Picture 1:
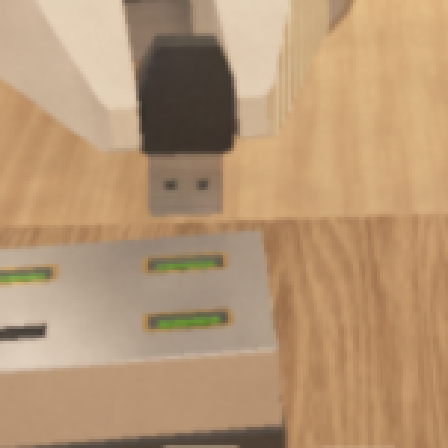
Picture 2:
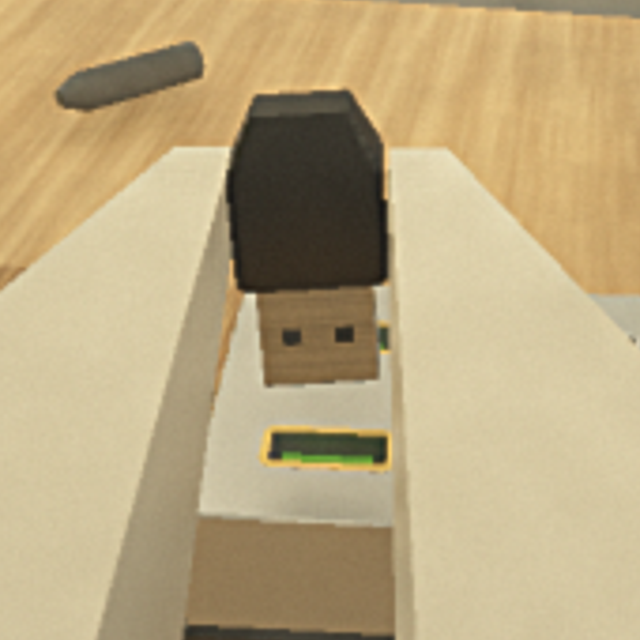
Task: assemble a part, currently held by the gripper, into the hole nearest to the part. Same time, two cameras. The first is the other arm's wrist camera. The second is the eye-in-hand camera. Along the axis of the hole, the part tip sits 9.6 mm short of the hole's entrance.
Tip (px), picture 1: (185, 210)
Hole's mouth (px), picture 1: (185, 263)
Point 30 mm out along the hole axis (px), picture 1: (173, 97)
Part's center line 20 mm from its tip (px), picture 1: (186, 99)
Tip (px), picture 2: (322, 372)
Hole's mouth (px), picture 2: (328, 448)
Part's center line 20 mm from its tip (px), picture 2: (308, 197)
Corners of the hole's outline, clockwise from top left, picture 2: (272, 430), (389, 435), (386, 466), (266, 460)
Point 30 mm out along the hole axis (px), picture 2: (329, 194)
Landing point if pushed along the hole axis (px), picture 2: (322, 450)
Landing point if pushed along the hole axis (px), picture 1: (188, 261)
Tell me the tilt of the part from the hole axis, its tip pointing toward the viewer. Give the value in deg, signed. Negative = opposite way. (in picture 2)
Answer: 2
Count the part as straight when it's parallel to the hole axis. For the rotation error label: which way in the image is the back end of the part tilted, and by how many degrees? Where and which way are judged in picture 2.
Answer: Left, 4°
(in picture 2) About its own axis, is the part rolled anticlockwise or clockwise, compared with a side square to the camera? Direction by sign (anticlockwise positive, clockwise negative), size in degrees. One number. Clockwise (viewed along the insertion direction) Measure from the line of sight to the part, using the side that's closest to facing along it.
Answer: -4
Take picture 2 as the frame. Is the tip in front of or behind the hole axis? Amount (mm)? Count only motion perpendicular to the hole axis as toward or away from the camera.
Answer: 0.4 mm in front
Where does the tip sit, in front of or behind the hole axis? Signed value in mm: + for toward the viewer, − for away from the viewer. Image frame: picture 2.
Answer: 0.4
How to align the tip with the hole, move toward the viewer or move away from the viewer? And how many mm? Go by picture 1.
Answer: 0.5 mm toward
